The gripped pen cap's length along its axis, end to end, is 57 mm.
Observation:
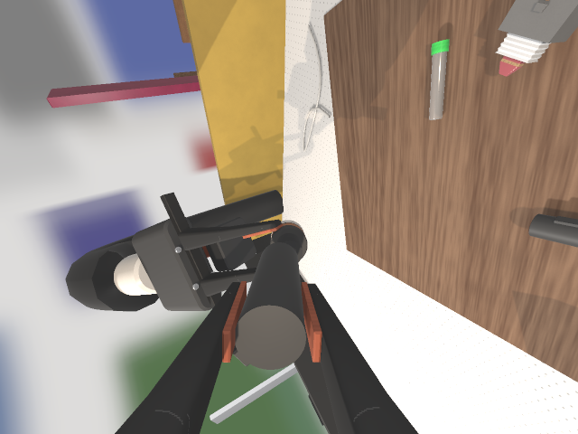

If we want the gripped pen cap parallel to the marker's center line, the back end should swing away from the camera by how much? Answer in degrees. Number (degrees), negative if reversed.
-1.5

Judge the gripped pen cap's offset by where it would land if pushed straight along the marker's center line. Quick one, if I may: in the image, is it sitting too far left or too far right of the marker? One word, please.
left

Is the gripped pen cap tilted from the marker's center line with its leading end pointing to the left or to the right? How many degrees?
right, 1.9°

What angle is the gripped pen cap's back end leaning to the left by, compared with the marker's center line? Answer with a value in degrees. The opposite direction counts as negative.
+1.9
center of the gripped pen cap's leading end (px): [279, 260]
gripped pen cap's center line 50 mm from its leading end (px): [272, 321]
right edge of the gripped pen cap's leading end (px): [298, 259]
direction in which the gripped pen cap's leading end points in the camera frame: [0.00, -0.17, 0.98]
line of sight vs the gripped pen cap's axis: 20.7°
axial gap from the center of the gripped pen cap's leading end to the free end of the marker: 0.5 mm
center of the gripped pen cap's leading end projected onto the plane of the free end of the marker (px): [279, 259]
